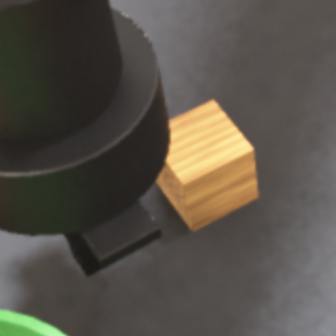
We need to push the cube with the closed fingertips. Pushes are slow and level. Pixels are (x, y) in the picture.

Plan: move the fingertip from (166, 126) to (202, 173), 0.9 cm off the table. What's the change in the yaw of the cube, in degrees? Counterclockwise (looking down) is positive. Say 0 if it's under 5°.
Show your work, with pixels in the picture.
In the picture, it goes mostly down.
The center of mass is at (203, 165). Projected to the push's height, it's at (204, 176).
The push's line passes through the center of mass.
Pushing down, through the center of mass, slides it with almost no turn.
Answer: 0
